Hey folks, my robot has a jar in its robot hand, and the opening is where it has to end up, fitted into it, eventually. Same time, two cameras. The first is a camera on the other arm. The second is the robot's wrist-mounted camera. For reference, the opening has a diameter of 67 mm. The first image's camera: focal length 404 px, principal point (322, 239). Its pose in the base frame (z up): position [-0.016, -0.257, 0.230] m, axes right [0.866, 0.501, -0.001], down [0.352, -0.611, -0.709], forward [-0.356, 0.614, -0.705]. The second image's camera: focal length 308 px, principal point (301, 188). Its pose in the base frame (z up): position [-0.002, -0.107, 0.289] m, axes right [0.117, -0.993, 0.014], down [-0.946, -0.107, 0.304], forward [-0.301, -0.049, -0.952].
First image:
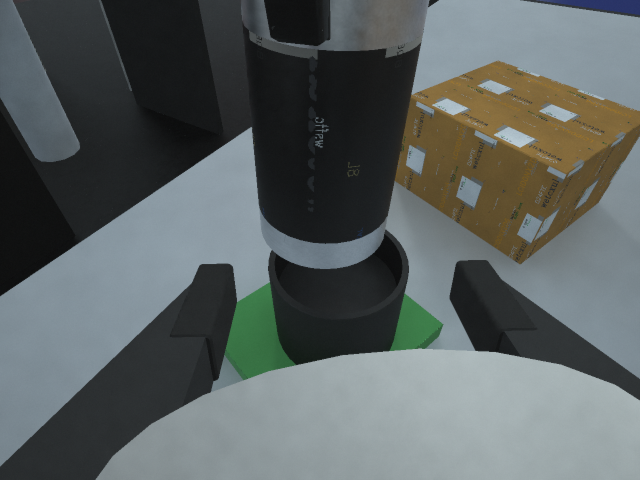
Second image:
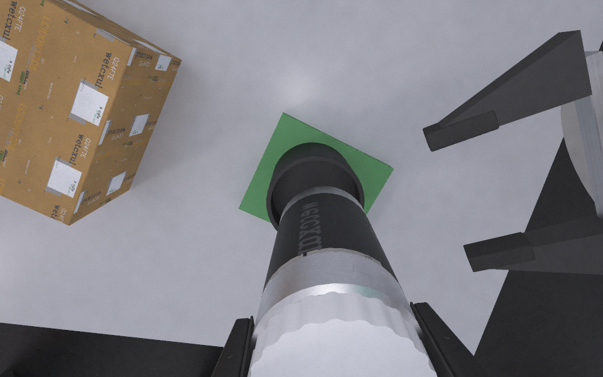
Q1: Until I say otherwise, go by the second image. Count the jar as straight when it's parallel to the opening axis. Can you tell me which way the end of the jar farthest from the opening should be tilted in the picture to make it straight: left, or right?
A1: Right
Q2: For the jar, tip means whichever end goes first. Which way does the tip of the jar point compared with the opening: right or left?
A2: Right
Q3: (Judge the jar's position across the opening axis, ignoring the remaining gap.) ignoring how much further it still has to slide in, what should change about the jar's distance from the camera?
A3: make it closer
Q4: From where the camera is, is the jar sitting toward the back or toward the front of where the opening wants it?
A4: back
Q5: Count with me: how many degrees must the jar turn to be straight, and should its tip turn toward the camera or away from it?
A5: 2 degrees, toward the camera.
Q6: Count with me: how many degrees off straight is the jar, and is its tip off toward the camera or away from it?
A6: 2 degrees, away from the camera.
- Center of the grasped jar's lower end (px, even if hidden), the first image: (322, 226)
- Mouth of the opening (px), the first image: (338, 260)
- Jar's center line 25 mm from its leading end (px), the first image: (325, 183)
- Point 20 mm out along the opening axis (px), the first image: (339, 233)
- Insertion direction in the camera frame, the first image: [0.00, 0.71, 0.70]
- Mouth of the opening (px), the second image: (315, 204)
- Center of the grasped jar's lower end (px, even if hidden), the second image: (323, 227)
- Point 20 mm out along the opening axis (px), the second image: (317, 214)
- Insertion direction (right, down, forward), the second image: [-0.01, -0.30, 0.95]
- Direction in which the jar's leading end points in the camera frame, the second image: [0.03, -0.28, 0.96]
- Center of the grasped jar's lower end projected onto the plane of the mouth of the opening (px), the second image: (320, 212)
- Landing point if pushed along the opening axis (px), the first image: (322, 261)
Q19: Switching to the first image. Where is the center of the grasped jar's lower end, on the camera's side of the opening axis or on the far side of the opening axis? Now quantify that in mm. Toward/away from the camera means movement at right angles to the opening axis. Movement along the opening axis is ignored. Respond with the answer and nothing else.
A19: 1.0 mm to the camera's side
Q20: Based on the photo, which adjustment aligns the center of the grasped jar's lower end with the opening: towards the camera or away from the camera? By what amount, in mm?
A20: 1.0 mm away
